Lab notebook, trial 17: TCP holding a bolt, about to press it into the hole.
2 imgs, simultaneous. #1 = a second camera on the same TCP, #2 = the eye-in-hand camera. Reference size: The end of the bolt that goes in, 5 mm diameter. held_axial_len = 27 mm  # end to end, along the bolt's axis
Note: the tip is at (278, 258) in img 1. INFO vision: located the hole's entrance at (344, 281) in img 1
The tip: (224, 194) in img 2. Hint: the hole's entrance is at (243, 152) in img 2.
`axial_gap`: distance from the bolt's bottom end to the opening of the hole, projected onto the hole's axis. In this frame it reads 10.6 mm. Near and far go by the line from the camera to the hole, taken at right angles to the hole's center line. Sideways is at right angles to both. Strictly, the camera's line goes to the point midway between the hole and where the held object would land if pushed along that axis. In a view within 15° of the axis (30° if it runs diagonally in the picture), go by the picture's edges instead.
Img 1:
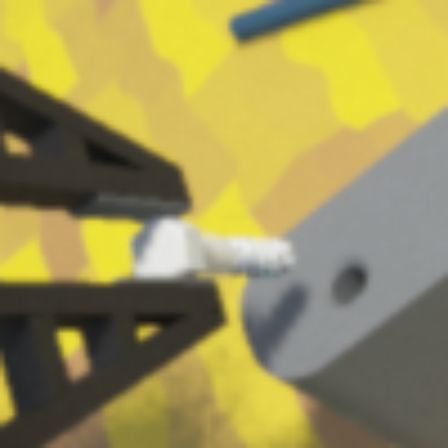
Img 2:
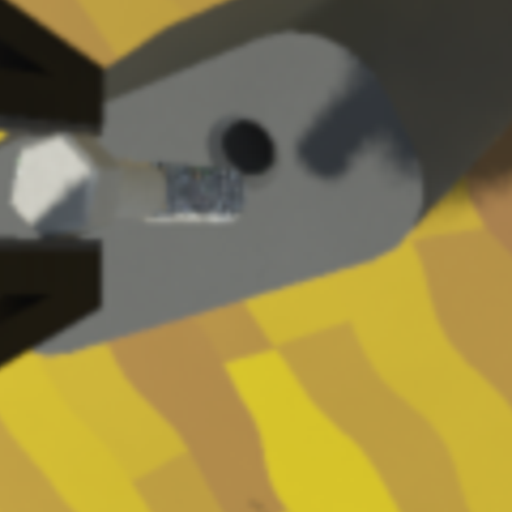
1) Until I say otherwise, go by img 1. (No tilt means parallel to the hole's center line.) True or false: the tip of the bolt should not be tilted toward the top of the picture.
True
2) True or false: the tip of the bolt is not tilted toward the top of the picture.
False
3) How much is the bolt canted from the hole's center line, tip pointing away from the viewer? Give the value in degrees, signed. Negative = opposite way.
+20
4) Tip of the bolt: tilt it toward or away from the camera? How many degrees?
Toward, 20°
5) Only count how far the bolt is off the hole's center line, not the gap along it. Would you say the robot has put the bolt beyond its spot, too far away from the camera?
Yes
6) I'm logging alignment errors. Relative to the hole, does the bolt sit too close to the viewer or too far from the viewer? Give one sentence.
It sits too far from the viewer.
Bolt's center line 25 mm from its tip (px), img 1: (165, 253)
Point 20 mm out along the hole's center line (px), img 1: (254, 217)
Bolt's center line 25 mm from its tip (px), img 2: (65, 186)
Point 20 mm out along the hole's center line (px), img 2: (142, 237)
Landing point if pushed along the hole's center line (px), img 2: (274, 151)
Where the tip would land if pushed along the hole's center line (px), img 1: (324, 290)
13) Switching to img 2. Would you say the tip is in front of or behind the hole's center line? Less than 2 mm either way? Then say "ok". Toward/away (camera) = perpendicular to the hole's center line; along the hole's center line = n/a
In front
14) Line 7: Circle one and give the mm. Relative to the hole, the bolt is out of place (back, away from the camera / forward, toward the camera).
Forward, toward the camera, 2.9 mm
